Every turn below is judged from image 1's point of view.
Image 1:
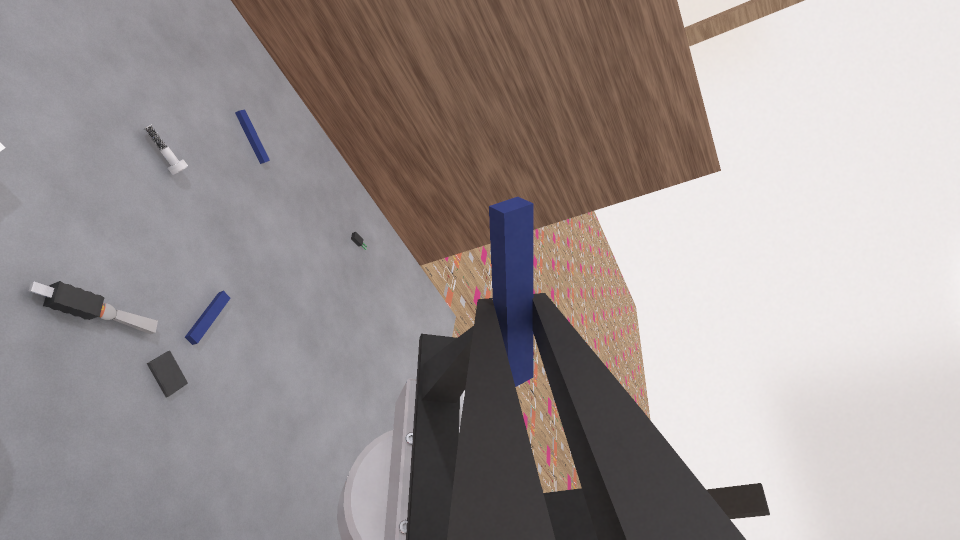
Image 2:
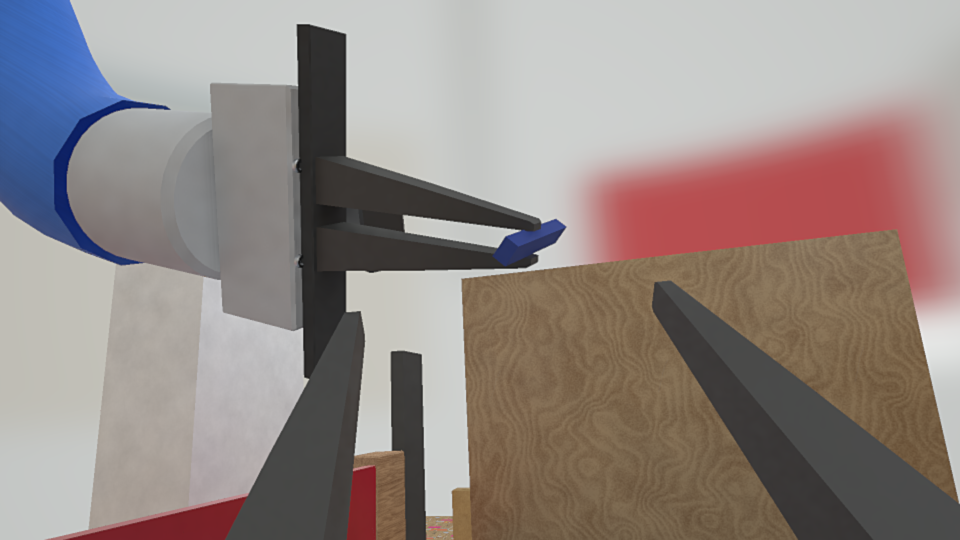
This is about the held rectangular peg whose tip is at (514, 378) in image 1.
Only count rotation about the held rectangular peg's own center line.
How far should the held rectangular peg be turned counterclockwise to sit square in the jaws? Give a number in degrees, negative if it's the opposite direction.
-30
